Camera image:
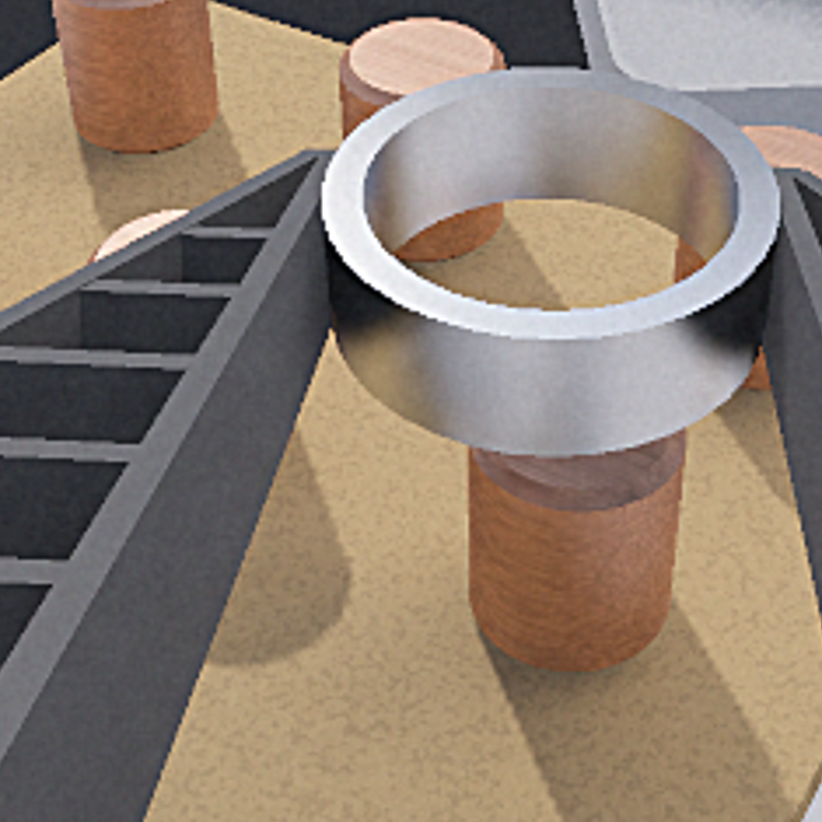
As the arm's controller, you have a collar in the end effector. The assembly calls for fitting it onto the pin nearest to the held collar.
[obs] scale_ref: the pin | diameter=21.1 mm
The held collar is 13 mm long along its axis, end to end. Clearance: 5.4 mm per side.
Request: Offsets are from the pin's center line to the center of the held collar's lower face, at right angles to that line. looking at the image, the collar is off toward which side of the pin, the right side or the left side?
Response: the left side

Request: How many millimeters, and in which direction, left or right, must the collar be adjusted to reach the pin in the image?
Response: 3 mm, right

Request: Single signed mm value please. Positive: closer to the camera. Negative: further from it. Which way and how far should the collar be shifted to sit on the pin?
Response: -2

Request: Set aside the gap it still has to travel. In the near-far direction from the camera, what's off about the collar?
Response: It's too near the camera.

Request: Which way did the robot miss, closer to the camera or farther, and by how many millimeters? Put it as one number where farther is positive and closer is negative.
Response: -2 mm
